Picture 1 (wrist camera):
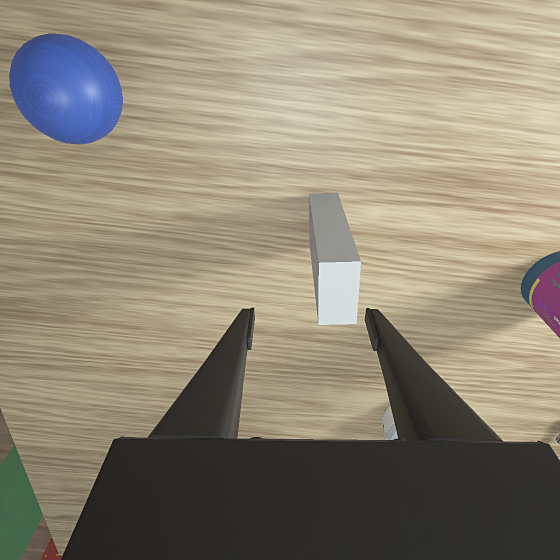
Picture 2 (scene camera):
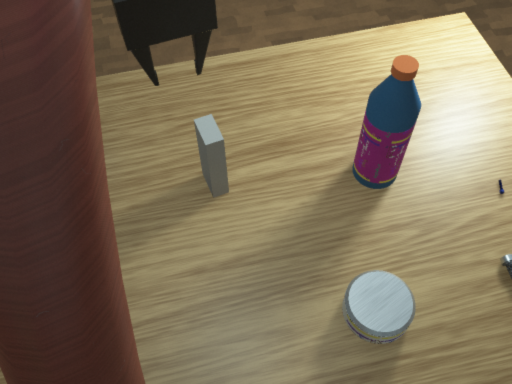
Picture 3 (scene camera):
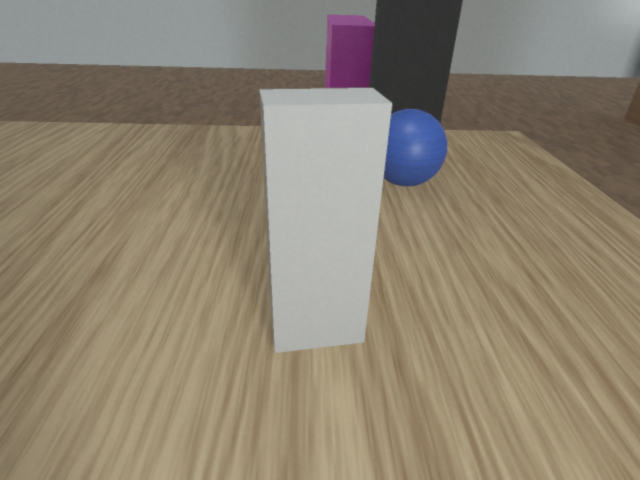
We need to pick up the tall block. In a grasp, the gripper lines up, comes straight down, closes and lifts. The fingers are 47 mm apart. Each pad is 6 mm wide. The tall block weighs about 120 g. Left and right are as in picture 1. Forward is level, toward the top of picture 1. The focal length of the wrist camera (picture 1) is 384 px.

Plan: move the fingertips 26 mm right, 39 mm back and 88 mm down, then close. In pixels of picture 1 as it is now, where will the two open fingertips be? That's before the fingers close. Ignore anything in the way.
(304, 281) and (374, 282)

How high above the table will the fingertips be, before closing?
99 mm

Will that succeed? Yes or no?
Yes

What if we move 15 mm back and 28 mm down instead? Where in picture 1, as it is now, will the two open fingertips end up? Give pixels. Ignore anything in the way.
(258, 304) and (351, 304)

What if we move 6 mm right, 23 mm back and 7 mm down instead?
(269, 343) and (368, 344)

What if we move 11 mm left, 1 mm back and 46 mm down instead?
(239, 263) and (328, 263)

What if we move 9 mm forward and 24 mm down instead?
(257, 267) and (358, 268)

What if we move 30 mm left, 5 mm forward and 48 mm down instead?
(204, 251) and (293, 251)

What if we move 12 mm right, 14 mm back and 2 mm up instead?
(282, 341) and (388, 341)

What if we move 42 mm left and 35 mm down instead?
(176, 270) and (269, 271)

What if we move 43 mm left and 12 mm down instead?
(161, 295) and (264, 296)
